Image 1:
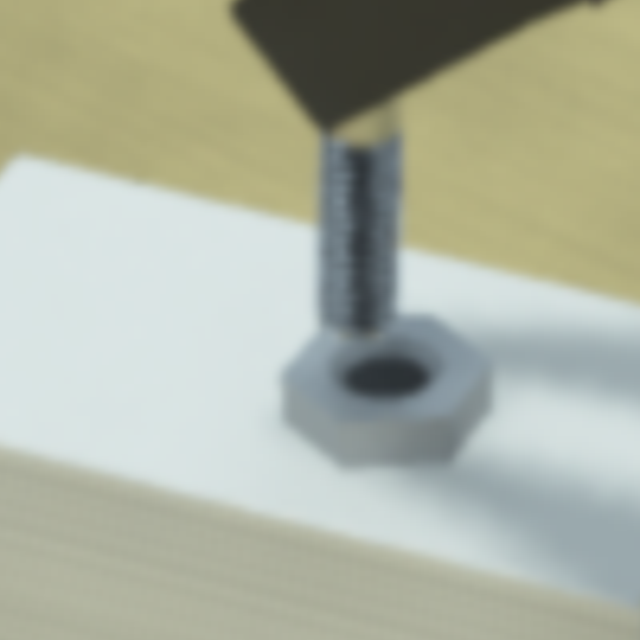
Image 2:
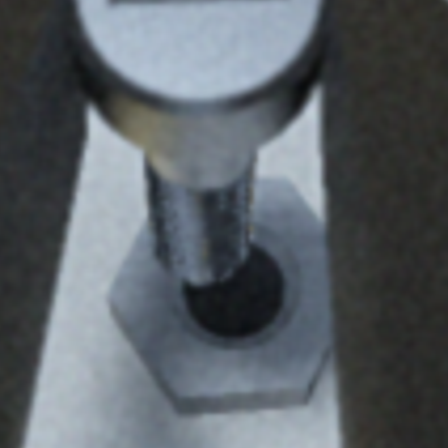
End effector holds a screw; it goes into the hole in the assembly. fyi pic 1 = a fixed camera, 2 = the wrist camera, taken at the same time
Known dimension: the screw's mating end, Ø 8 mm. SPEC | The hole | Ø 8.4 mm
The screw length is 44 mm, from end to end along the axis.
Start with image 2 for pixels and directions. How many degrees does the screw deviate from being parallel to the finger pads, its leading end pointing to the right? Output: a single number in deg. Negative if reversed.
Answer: -1

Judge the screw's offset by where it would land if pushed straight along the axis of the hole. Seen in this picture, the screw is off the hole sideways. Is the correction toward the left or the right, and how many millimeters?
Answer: Toward the right, 2.6 mm

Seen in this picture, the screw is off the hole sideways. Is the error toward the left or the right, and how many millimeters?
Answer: Toward the left, 2.6 mm

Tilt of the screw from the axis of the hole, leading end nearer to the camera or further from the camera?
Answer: further

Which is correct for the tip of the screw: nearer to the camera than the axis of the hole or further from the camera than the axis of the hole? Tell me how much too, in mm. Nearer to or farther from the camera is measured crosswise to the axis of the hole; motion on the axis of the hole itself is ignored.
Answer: 1.5 mm further

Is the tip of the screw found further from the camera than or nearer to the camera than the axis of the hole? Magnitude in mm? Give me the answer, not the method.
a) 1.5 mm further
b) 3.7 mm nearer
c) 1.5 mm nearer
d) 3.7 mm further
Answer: a

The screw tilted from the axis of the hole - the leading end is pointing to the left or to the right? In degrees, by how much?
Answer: 0 degrees
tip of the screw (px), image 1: (357,318)
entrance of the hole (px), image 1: (386,367)
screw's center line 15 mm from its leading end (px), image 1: (360,182)
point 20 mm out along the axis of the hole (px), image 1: (380,184)
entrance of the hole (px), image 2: (234,283)
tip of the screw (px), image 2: (200,236)
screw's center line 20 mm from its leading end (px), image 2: (199,143)
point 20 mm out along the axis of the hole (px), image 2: (235,186)
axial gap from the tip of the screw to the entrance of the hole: 6.5 mm
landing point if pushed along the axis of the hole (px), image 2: (201,265)
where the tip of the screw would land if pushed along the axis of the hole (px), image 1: (359,376)
